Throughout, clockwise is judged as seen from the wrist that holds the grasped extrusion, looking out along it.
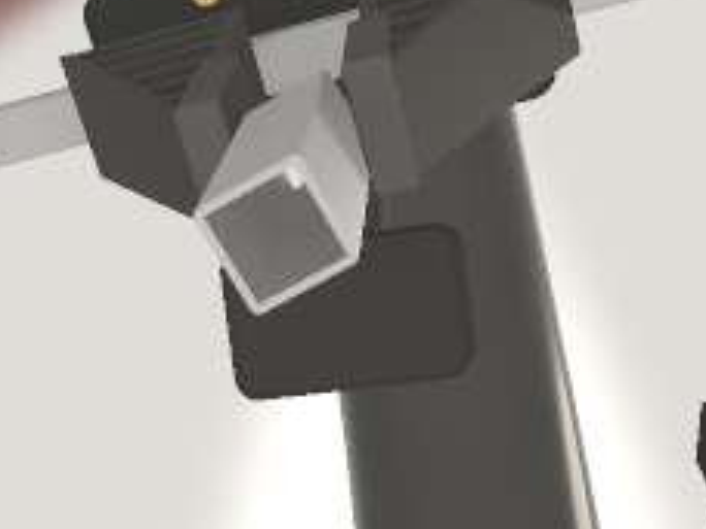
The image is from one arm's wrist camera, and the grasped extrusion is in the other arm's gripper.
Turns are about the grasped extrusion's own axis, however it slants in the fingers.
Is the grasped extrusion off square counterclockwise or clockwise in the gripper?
clockwise
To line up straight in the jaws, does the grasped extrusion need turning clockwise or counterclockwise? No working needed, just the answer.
counterclockwise
